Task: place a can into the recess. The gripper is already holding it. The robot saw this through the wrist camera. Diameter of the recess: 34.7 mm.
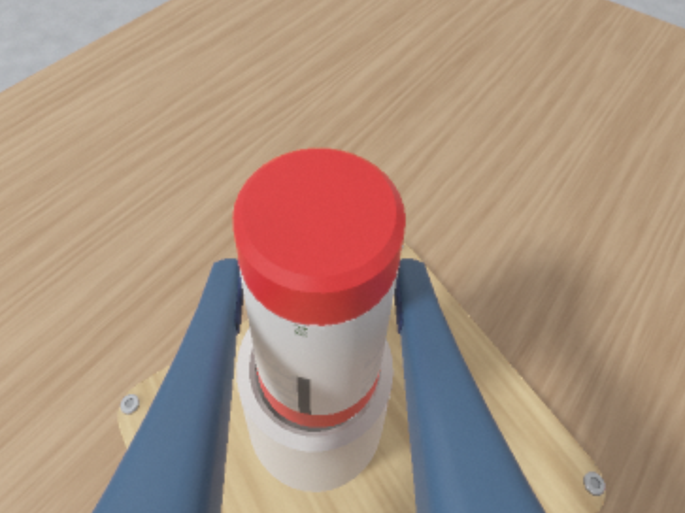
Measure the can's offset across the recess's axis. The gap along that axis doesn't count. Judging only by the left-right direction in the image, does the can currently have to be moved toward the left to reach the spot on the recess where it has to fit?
Yes

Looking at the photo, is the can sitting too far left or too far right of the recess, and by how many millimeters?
Too far right, 1.0 mm

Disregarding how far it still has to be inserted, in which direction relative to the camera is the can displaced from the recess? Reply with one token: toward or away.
toward
